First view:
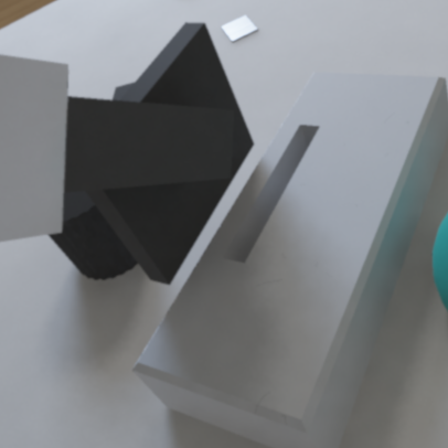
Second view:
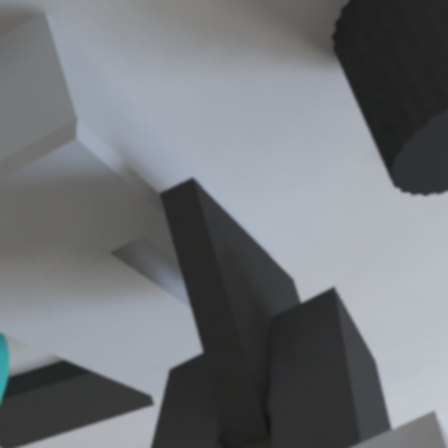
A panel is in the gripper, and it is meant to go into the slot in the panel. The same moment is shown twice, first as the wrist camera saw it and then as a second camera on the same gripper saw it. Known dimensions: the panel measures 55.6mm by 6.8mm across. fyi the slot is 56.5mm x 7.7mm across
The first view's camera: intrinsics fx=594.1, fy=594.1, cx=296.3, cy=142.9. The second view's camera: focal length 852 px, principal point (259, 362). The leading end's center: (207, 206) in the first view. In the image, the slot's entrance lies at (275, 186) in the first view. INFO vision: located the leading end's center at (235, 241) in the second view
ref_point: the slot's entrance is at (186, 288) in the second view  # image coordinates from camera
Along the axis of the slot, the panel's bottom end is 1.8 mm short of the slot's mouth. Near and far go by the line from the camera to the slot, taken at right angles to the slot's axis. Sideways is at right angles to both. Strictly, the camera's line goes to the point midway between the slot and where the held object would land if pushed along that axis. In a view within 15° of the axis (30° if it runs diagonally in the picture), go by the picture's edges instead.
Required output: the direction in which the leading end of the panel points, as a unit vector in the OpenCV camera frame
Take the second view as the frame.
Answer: [-0.27, -0.90, 0.33]
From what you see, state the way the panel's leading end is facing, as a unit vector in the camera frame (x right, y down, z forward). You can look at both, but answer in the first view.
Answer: [0.24, 0.70, 0.67]
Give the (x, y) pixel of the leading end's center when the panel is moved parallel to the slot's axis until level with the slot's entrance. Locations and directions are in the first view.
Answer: (209, 210)
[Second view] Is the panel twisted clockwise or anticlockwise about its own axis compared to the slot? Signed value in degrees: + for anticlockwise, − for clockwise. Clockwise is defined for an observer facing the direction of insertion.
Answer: 1
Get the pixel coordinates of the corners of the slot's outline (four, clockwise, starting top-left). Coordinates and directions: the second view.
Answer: (109, 252), (142, 235), (245, 315), (218, 327)
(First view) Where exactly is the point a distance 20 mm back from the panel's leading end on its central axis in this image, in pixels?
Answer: (183, 162)
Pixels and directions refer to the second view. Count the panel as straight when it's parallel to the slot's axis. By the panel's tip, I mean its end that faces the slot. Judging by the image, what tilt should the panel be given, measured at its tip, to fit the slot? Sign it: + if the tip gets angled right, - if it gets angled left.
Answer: -3°
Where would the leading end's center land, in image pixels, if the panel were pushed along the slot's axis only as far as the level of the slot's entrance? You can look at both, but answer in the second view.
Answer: (232, 233)
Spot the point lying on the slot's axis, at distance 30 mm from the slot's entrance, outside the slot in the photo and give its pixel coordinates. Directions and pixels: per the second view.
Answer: (225, 409)
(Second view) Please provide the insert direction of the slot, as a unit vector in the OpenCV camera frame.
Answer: [-0.31, -0.89, 0.33]
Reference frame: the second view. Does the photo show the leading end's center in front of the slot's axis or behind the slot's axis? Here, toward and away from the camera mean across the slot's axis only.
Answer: In front
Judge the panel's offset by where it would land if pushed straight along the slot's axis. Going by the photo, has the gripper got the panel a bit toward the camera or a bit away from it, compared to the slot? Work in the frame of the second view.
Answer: A bit toward the camera, 17 mm.
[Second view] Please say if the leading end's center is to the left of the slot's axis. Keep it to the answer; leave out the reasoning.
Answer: No
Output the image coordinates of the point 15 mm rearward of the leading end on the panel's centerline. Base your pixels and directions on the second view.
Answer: (255, 305)
